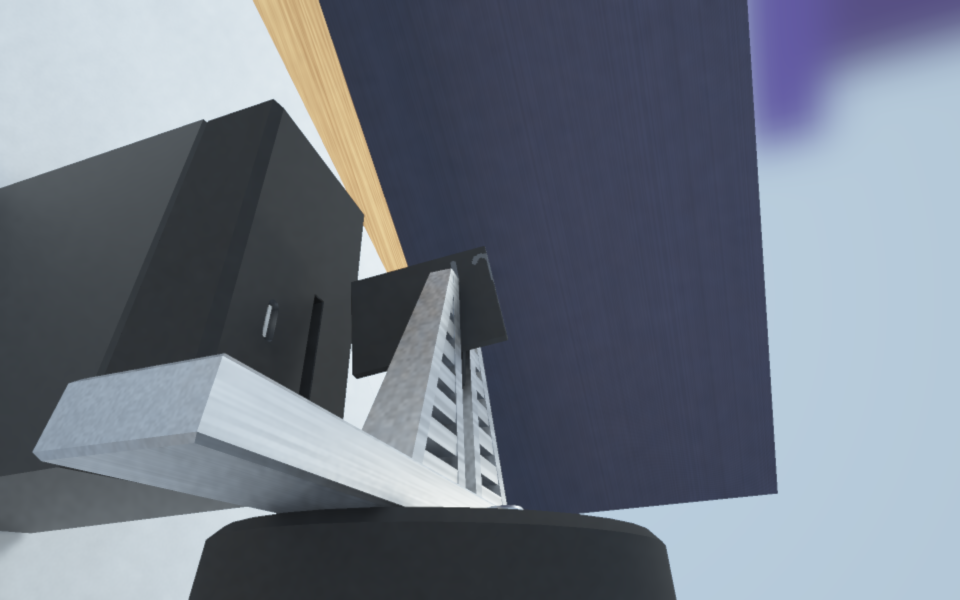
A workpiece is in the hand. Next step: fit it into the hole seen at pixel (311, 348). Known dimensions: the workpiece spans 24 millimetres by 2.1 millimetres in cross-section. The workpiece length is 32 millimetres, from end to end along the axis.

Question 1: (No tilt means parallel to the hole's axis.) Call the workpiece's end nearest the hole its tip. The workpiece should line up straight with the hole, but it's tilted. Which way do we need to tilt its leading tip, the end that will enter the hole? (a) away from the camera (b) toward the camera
a
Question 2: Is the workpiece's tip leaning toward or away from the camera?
It's leaning toward the camera.
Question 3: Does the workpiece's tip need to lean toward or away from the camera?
It needs to lean away from the camera.
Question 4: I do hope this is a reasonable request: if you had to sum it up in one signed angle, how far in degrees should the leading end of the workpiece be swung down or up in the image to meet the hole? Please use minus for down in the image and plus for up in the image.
+3.2°
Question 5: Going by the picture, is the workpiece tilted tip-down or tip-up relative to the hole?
tip-down
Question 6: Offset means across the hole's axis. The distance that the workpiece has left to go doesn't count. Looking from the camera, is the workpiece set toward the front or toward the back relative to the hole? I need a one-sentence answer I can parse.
It is set toward the back.
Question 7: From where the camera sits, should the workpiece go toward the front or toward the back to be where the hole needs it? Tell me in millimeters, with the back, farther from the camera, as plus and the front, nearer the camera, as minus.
-5 mm
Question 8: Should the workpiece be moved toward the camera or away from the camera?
toward the camera
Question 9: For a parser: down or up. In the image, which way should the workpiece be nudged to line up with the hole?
down
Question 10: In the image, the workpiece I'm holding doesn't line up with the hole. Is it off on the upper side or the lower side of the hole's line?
upper
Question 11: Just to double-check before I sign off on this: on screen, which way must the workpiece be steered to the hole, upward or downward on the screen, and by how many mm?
Downward, 3 mm
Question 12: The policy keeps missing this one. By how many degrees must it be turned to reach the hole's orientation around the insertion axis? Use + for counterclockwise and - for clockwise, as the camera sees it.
1.9°
